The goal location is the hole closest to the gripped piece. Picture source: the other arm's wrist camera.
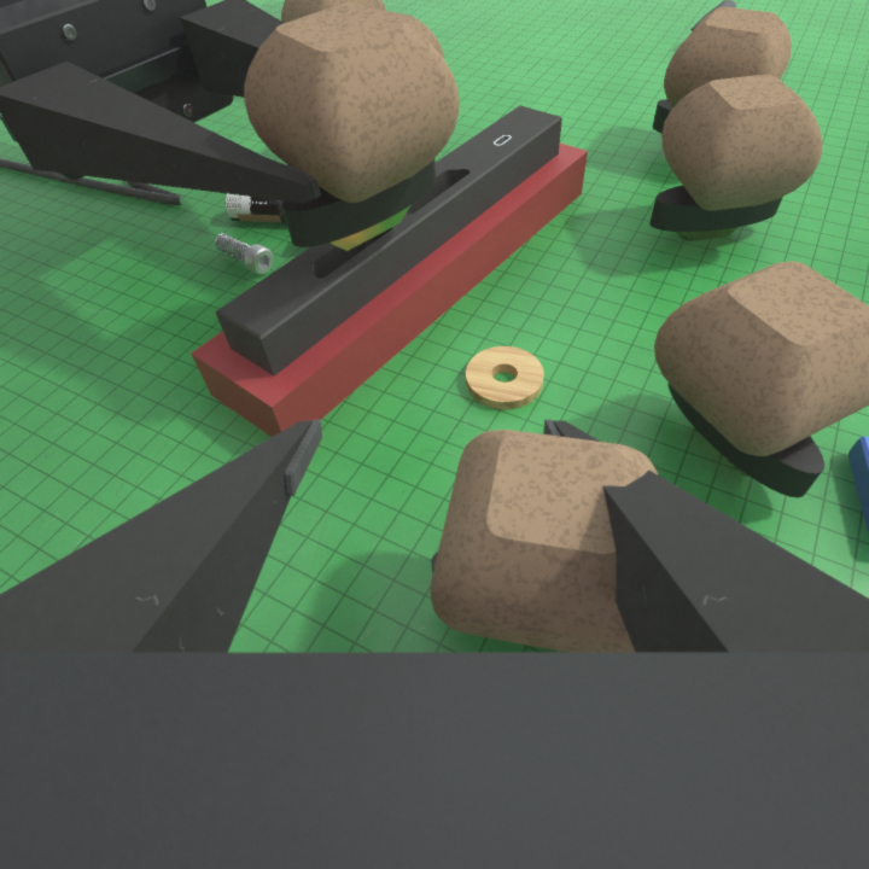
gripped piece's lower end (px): x=371, y=234
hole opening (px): x=350, y=247
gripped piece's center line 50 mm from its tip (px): x=347, y=79
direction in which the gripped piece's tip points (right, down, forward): [0.05, 0.62, 0.78]
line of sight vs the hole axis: 56°
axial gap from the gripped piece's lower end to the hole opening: 10 mm
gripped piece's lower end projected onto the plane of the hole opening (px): x=374, y=258

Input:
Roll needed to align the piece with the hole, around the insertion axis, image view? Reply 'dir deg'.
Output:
ccw 10

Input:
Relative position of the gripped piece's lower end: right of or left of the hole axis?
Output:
right

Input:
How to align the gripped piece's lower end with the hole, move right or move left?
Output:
left

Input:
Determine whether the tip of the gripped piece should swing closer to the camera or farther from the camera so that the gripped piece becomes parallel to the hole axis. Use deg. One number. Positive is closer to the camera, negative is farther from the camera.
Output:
1

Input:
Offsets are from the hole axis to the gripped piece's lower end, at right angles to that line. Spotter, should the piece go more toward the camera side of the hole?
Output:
No

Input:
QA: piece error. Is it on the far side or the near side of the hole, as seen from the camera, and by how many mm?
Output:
Near side, 9 mm
